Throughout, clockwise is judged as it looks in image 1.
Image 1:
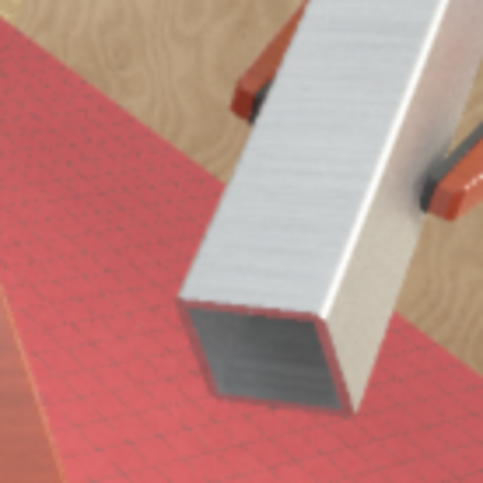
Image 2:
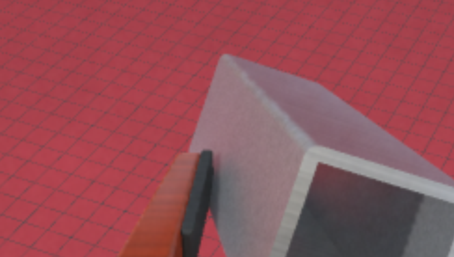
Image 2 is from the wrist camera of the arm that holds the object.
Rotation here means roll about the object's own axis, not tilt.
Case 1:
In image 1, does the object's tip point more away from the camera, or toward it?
Toward

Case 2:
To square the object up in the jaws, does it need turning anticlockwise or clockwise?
Clockwise
